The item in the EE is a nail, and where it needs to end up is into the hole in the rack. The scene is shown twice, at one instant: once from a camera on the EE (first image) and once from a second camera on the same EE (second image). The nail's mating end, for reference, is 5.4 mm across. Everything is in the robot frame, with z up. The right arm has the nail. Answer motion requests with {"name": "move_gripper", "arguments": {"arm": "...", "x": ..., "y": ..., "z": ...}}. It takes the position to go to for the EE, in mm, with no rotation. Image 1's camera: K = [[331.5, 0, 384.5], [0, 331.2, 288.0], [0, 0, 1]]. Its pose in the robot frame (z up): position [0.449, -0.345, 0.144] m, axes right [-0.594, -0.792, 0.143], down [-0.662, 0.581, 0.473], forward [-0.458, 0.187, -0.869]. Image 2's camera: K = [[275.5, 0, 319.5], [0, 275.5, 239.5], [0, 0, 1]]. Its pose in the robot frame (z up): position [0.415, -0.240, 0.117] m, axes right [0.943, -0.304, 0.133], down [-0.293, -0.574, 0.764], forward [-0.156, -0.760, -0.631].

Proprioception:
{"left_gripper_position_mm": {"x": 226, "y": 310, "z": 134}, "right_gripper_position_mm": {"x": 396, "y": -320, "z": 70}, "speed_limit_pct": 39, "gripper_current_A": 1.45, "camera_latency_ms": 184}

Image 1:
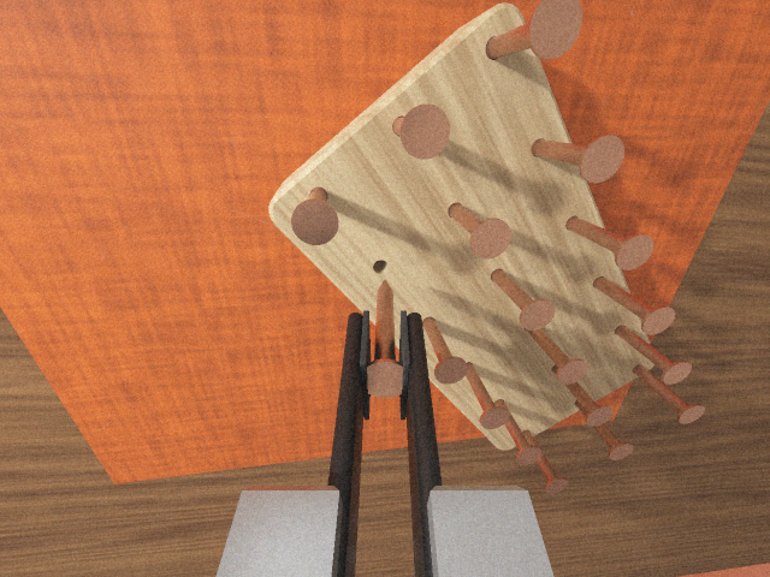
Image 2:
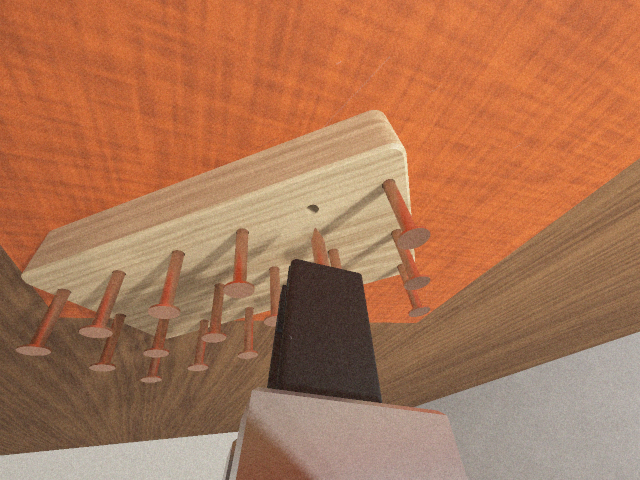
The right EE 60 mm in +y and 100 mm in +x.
{"name": "move_gripper", "arguments": {"arm": "right", "x": 496, "y": -260, "z": 70}}
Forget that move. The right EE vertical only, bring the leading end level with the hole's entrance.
{"name": "move_gripper", "arguments": {"arm": "right", "x": 396, "y": -320, "z": 59}}
